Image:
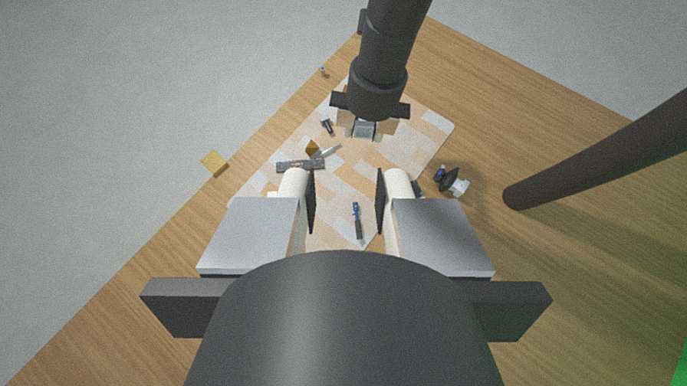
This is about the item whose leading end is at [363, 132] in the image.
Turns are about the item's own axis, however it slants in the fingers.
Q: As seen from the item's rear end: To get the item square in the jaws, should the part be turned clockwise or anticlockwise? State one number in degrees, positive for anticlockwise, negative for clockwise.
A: 6

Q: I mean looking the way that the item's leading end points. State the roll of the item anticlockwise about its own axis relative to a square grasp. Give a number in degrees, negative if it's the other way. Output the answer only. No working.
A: -6

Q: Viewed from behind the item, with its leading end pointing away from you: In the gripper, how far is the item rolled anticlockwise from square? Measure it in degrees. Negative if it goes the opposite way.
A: -6
